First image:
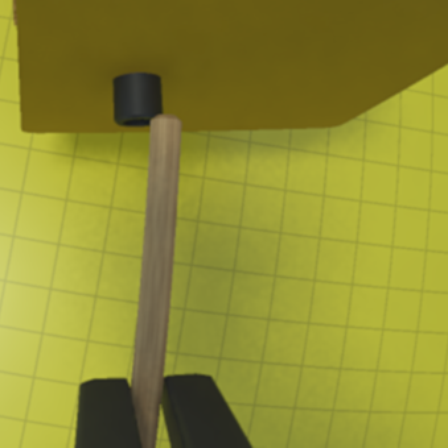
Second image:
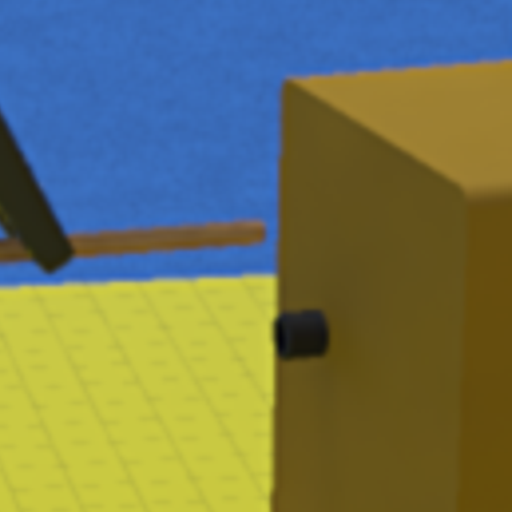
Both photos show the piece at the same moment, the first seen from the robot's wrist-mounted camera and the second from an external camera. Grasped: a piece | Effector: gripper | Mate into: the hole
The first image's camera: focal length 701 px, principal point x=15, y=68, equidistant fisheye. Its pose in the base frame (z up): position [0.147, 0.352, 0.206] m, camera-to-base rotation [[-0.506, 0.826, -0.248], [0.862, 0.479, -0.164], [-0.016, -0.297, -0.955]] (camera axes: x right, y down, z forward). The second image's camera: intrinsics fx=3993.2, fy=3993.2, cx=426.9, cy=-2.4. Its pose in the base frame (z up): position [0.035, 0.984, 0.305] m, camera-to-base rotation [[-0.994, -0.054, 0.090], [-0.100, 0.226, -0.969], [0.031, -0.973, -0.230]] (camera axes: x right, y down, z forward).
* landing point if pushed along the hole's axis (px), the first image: x=164, y=91
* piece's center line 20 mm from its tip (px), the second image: x=146, y=240
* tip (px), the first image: x=166, y=117
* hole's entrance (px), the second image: x=280, y=337
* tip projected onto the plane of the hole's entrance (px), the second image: x=284, y=229
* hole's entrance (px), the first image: x=138, y=122
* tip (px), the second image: x=264, y=231
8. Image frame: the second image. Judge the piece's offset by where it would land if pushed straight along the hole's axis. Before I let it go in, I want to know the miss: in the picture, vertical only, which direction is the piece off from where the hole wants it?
Up
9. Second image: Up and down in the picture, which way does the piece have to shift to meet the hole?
Down
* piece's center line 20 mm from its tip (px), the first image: x=157, y=266
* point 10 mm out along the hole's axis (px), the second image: x=224, y=343
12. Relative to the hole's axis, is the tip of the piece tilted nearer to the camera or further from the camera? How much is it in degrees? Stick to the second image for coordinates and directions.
5° nearer
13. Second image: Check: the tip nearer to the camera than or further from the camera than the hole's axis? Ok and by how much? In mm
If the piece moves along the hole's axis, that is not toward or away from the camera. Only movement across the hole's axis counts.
7 mm nearer
